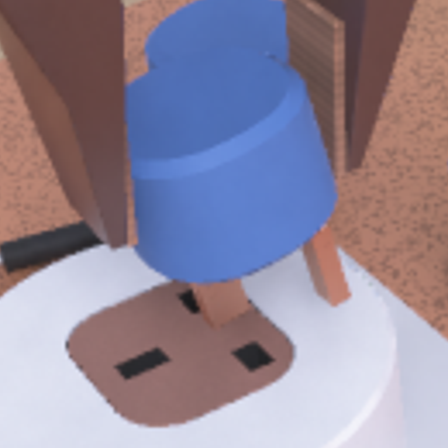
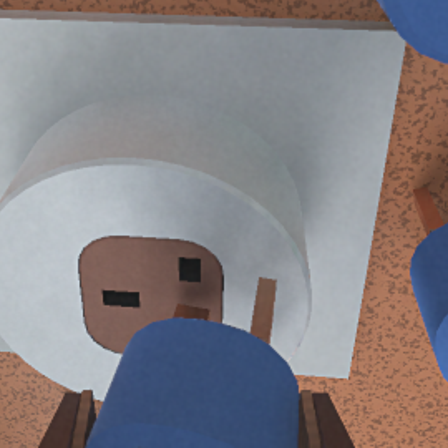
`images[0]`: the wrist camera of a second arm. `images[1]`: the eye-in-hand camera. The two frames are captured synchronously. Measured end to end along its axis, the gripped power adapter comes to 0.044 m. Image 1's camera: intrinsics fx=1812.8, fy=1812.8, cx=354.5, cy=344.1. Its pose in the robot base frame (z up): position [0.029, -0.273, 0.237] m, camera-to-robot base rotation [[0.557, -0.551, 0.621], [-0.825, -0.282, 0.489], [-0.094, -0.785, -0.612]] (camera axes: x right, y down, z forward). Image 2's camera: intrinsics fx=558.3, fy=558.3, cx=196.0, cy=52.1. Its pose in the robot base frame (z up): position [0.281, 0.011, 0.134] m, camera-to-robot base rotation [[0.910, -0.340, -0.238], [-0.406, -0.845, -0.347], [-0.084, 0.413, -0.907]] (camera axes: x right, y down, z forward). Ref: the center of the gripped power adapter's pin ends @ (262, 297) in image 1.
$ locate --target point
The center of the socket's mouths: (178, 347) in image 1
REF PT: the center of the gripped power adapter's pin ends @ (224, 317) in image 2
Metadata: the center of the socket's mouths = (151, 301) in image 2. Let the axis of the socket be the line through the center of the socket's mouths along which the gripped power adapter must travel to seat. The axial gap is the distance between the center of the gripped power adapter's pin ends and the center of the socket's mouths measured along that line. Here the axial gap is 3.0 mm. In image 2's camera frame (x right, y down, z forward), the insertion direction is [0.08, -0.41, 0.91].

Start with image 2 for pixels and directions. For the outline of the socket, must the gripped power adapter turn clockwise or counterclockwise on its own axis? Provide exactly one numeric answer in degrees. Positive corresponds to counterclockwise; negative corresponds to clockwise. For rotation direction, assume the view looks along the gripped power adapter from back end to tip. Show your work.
Across its tip, its midline runs from (177, 308) to (273, 326)
Matched to the socket, that would run from (177, 308) to (273, 326)
So it's rolled about 0°
Answer: 0

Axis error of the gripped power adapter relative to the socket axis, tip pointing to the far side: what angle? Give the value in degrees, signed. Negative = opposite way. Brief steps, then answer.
If it were straight, the gripped power adapter would be seen about 50° from end-on
It's seen about 47° from end-on
Its back end leans 50 - 47 = 3° to the near side, so its tip points to the far side
Answer: 3

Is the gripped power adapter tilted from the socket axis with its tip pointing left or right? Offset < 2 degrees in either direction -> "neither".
Right
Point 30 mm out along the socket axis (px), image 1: (152, 211)
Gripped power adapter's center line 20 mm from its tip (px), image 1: (232, 211)
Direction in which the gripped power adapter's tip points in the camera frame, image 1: [0.24, 0.75, 0.61]
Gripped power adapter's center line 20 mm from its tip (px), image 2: (207, 392)
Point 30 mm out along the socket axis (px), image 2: (127, 425)
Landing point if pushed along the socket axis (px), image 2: (225, 306)
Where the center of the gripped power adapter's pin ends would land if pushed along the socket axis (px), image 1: (264, 310)

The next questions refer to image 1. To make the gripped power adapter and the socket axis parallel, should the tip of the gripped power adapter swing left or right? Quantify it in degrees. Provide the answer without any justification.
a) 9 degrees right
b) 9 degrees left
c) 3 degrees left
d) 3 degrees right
b

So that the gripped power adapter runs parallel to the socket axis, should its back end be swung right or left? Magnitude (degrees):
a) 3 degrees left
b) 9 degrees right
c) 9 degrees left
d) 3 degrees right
b
